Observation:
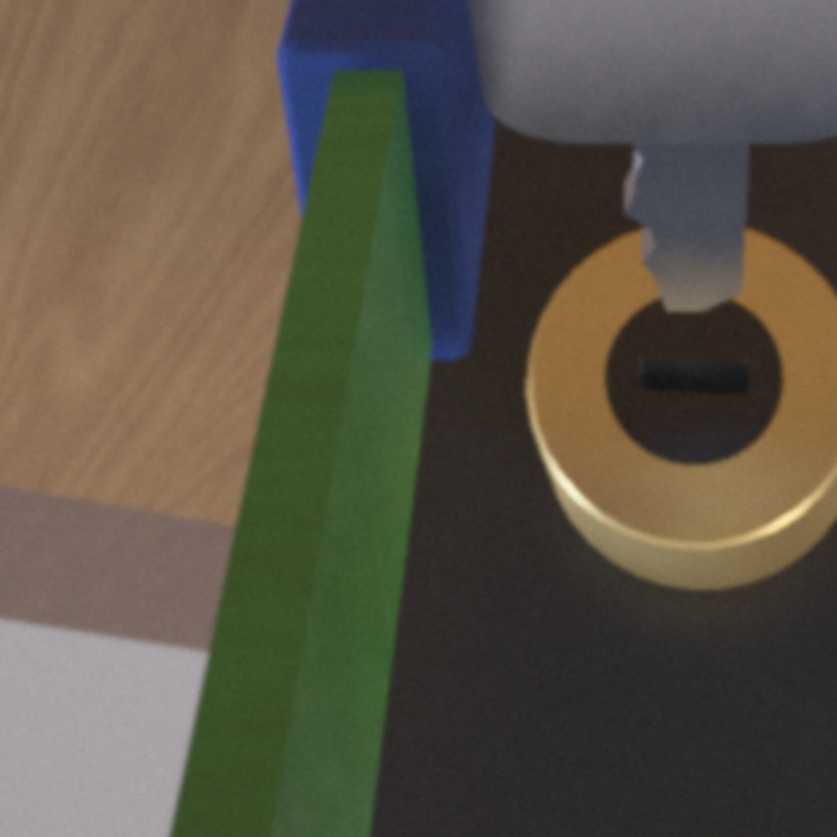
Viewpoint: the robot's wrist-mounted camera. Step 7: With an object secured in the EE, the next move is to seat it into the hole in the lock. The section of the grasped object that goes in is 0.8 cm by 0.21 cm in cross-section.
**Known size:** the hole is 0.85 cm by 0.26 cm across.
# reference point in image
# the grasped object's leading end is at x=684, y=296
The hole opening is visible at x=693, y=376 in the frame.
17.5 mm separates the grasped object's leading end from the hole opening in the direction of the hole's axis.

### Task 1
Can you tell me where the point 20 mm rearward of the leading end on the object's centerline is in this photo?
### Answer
x=682, y=162

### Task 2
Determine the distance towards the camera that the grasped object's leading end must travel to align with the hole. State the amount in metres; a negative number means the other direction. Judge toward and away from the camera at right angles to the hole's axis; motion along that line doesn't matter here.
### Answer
0.0000

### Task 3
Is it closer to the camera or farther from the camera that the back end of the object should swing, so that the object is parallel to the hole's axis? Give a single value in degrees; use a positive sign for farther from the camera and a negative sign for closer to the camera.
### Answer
-4

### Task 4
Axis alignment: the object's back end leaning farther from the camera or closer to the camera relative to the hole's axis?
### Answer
farther

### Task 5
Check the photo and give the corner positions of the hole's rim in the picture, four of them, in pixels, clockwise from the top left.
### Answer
x=640, y=356, x=749, y=362, x=747, y=396, x=638, y=389

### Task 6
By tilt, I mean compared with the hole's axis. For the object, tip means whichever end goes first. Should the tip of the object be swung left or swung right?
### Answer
It should be swung right.

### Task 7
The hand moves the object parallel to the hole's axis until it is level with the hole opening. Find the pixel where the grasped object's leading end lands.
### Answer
x=694, y=375

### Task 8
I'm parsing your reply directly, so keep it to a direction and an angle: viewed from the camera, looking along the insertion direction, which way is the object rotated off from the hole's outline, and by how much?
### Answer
counterclockwise 4°
